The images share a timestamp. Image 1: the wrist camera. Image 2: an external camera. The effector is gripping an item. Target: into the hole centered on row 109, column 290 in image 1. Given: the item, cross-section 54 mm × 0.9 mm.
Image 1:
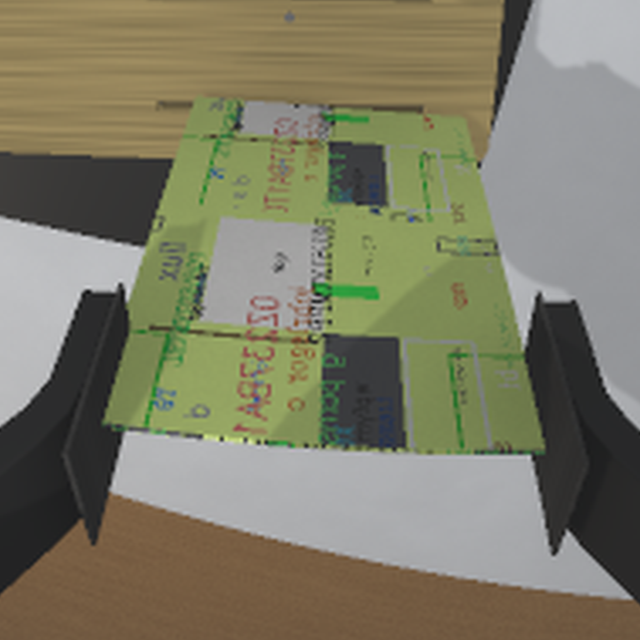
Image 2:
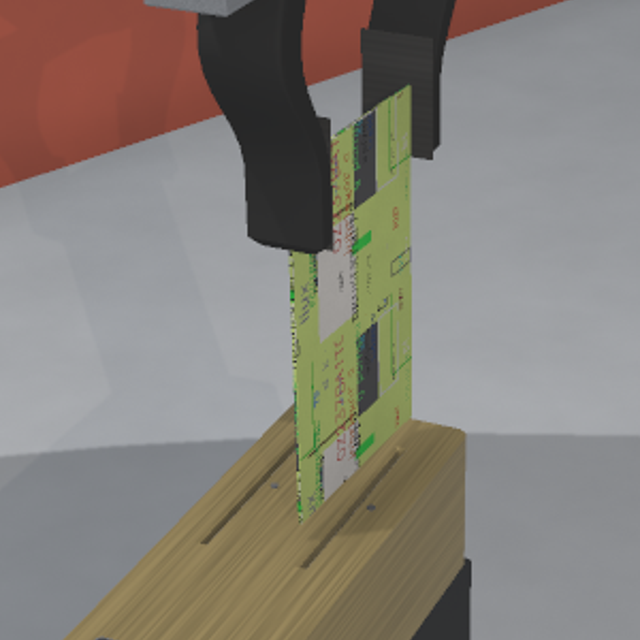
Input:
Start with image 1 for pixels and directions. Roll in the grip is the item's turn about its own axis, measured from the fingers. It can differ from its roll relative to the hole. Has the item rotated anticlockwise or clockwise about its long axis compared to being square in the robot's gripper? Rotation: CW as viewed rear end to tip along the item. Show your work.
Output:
Across its tip, its midline runs from [203, 98] to [457, 118]
Square in the fingers, that would run from [203, 105] to [458, 110]
So it's rolled about 4° clockwise
So: Clockwise

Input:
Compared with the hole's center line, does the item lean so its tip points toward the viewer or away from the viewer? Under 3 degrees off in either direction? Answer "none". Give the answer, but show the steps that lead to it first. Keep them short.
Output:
Tip at [330, 108]
50 mm back along its center line: [326, 262]
If it were straight, that would be at [327, 262]
The difference has a component of 0.2 px away from the viewer
At about 5.24 px/mm, that's 0.2 / 5.24 = 0.0 mm
Its rear end leans asin(0.0 / 50) = 0° that way
So: none

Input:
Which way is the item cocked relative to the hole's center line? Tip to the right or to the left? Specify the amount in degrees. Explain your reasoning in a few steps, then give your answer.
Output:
Tip at [330, 108]
50 mm back along its center line: [326, 262]
If it were straight, that would be at [327, 262]
The difference has a component of 0.6 px to the left
At about 6.73 px/mm, that's 0.6 / 6.73 = 0.1 mm
Its rear end leans asin(0.1 / 50) = 0° that way
So: 0 degrees

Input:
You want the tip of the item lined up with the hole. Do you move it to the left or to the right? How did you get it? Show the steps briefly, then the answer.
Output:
Tip at [330, 108], hole at [290, 109]
Gap along the axis ≈ 4.6 mm
Pushed straight in, it lands at [331, 98]
Its miss has a component of 39.9 px to the right
Scale that way ≈ 4.88 px/mm
Offset = 39.9 / 4.88 = 8.2 mm
So: Left

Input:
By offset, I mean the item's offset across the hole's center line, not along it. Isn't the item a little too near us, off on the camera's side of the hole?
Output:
Yes

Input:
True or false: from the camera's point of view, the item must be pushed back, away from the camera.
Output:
True

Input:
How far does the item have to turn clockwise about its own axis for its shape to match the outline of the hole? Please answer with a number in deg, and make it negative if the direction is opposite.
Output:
-4

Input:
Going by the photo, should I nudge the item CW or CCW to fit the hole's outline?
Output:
Nudge it 4° CCW.

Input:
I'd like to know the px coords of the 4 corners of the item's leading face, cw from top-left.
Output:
[203, 96], [457, 116], [457, 120], [203, 100]

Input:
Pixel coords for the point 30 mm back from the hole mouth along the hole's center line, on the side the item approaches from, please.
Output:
[281, 188]

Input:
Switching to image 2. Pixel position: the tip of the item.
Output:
[357, 467]

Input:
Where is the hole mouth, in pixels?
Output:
[353, 504]

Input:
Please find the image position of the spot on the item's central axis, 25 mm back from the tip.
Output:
[355, 374]

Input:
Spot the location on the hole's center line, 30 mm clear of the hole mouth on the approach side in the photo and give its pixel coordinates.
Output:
[351, 391]

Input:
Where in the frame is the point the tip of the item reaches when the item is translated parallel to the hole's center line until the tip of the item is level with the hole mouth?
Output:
[357, 484]

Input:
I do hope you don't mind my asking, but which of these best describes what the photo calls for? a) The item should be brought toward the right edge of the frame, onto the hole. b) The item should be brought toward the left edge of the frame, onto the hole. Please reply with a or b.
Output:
b

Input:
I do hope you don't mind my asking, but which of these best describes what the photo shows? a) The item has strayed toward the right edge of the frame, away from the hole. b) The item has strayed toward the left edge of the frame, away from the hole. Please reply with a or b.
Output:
a
